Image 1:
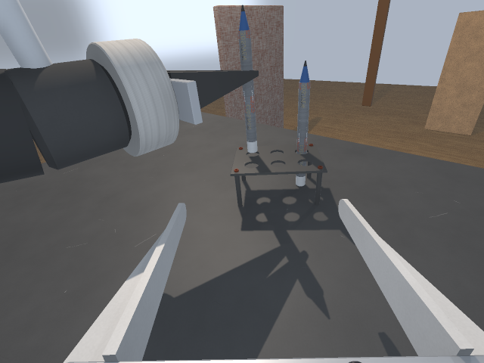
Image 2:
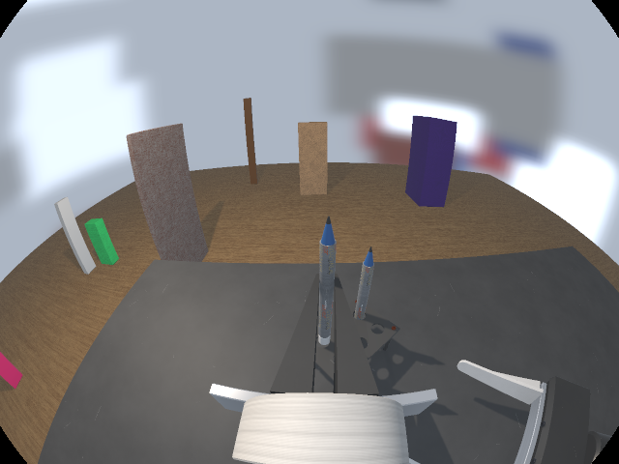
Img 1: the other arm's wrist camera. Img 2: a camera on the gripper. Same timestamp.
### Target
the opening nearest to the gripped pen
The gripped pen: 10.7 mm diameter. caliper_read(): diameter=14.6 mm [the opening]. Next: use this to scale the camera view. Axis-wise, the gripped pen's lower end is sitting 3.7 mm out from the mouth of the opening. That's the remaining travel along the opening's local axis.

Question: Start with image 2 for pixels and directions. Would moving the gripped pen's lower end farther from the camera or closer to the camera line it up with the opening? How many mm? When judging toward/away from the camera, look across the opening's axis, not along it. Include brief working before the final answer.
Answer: Image 2: lower end at [324, 341], opening at [322, 341]
Image 1: lower end at [252, 151], opening at [252, 153]
Let g be the gap along the axis, d the offset away from image 2's camera, and s the offset to the right in image 2
s ≈ 1.9 mm
In image 2 it looks 0.6 mm out along the axis: 0.54 g + 0.84 d - 0.01 s = 0.6
In image 1 it looks 2.3 mm out along the axis: 0.91 g + 0.29 d - 0.3 s = 2.3
Solving: g = 3.7 mm, d = -1.6 mm
So: 1.6 mm farther
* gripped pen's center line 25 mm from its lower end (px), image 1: [251, 129]
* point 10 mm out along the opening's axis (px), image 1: [252, 145]
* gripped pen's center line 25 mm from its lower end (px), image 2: [325, 325]
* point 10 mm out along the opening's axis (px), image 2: [322, 336]
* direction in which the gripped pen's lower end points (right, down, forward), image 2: [0.02, 0.87, 0.49]
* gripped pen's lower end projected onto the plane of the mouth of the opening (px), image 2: [324, 343]
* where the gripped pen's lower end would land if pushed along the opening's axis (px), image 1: [252, 154]
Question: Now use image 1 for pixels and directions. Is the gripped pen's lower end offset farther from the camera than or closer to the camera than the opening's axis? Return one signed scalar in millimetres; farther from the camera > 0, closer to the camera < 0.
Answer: -2.5
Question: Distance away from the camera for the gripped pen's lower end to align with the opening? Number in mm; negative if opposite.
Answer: 2.5
